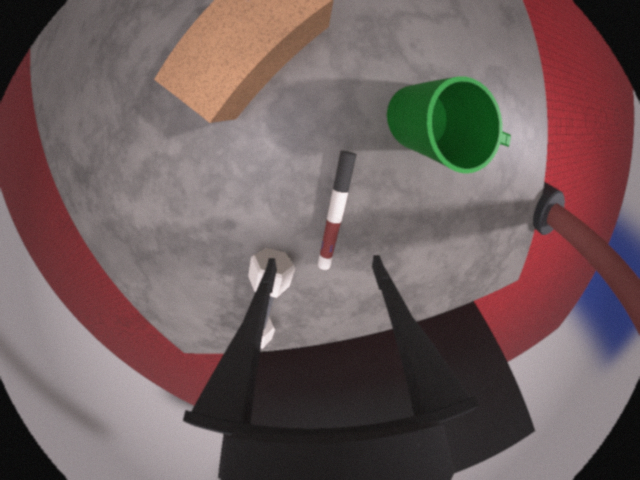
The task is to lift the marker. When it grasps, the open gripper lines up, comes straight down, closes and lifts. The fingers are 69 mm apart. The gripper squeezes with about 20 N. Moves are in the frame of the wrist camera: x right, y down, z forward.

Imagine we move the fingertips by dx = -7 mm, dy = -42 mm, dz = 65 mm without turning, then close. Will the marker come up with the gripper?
No.

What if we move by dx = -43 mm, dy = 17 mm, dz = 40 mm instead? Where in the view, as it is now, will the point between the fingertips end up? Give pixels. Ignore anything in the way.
[276, 276]

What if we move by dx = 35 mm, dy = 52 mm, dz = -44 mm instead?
[386, 357]

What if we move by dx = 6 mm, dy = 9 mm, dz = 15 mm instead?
[331, 271]

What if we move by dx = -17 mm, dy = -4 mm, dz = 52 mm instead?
[305, 252]

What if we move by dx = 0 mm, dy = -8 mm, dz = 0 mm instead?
[324, 251]

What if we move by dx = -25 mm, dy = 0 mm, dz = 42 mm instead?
[296, 257]

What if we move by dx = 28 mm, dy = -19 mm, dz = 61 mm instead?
[351, 236]

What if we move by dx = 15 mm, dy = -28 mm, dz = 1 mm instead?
[345, 223]
